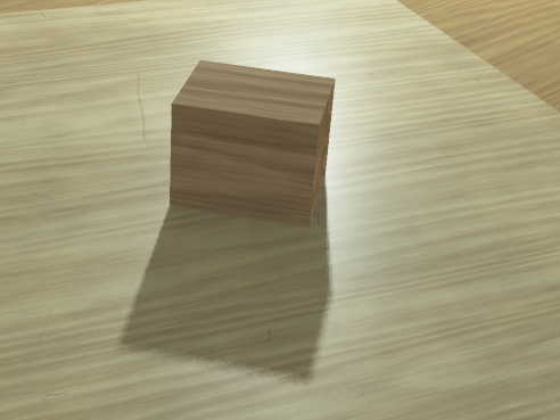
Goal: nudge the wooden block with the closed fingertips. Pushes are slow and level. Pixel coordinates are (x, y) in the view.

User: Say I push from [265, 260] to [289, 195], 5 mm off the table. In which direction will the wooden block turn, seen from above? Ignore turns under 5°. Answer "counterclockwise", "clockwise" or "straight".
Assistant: counterclockwise
